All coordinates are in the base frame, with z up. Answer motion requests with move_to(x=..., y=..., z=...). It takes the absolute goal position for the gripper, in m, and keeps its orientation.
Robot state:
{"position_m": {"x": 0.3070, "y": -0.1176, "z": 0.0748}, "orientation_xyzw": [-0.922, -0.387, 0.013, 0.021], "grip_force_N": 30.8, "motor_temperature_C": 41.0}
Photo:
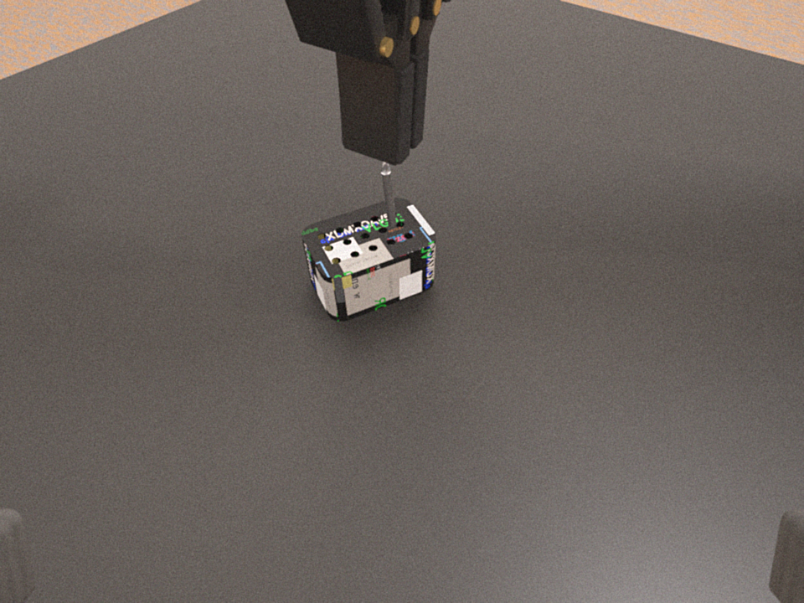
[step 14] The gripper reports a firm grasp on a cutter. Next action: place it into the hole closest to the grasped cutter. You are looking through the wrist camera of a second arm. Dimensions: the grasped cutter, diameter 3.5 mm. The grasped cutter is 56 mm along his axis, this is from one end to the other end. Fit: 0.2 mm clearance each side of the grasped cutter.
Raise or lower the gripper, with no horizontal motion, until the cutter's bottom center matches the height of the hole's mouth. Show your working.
Now at {"x": 0.3070, "y": -0.1176, "z": 0.0748}
Move by {"x": 0.0000, "y": 0.0000, "z": -0.0098}
x: 0.3070 + 0.0000 = 0.3070
y: -0.1176 + 0.0000 = -0.1176
z: 0.0748 - 0.0098 = 0.0650
Answer: move_to(x=0.3070, y=-0.1176, z=0.0650)
